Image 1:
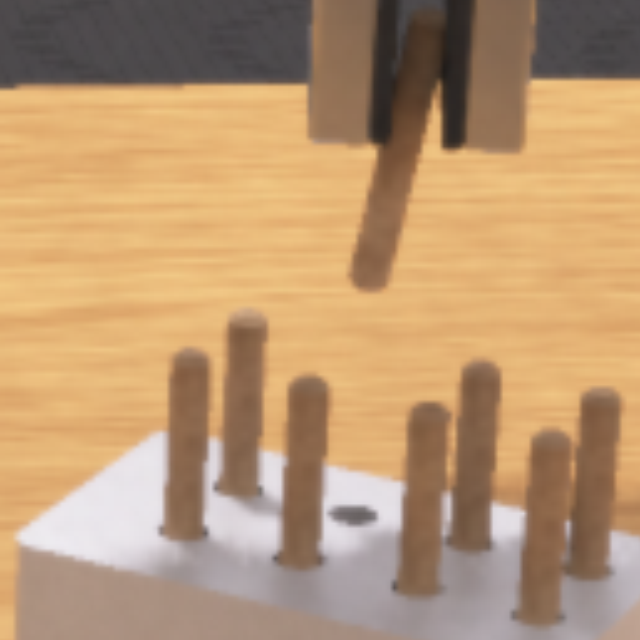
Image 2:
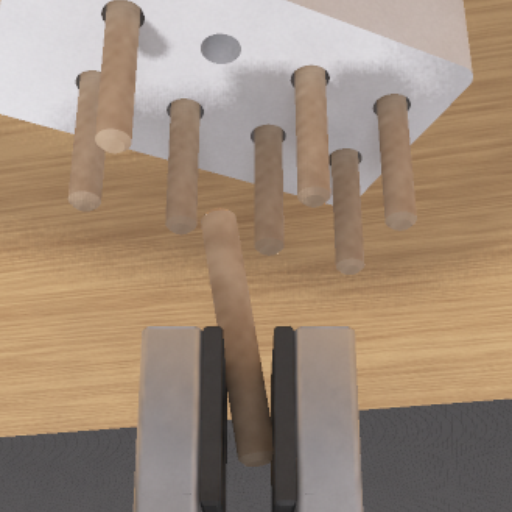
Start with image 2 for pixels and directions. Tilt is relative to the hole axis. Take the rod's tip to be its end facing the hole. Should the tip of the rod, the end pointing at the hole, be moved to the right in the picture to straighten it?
Yes
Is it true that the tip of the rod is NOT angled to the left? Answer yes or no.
no
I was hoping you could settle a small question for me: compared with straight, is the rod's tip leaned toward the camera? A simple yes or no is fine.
Yes
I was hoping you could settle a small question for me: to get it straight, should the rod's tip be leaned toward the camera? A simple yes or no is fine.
No
